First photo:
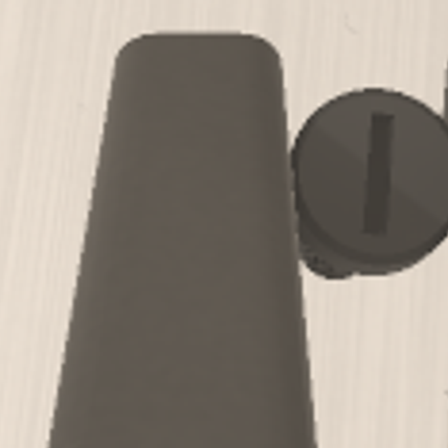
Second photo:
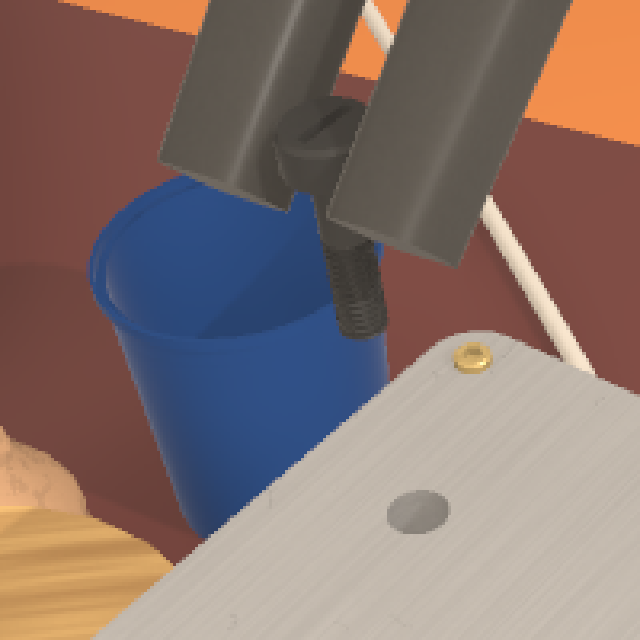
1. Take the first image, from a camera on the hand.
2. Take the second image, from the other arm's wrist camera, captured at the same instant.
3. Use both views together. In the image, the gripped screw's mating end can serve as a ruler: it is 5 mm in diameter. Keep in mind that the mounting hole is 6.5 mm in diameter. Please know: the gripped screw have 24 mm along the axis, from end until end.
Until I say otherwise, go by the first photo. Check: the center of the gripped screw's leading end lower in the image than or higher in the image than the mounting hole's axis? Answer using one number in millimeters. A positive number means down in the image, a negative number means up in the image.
1.2
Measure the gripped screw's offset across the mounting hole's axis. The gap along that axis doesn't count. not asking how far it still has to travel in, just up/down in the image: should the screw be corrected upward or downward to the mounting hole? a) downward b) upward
b
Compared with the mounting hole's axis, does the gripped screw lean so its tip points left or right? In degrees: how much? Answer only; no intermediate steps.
left, 0.9°
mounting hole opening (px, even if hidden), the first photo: [260, 273]
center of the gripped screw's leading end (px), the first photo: [333, 243]
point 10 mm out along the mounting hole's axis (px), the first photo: [265, 254]
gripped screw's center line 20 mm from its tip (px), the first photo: [370, 186]
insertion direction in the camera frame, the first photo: [0.03, 0.34, 0.94]
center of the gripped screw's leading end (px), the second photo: [364, 325]
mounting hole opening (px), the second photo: [418, 512]
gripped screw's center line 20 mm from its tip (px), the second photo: [331, 155]
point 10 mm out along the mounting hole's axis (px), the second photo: [406, 441]
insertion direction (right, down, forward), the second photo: [0.05, 0.76, 0.65]
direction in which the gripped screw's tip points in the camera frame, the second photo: [0.06, 0.77, 0.64]
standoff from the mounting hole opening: 22.7 mm
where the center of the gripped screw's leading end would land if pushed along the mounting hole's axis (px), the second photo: [393, 492]
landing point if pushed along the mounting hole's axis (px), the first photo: [309, 288]
